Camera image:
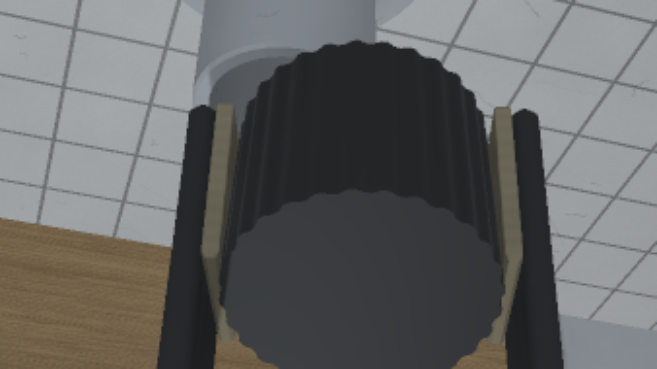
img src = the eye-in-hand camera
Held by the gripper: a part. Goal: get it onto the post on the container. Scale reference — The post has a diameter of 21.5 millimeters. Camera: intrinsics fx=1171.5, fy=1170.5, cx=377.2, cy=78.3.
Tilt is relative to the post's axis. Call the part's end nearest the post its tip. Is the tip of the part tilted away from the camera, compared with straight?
Yes
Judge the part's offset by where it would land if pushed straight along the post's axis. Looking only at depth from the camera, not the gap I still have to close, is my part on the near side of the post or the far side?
It's on the near side.
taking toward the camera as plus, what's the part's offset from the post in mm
+1.3 mm
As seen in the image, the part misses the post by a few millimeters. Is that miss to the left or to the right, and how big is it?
To the right, 9.2 mm
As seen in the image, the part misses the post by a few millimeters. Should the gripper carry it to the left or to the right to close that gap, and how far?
To the left, 9.2 mm
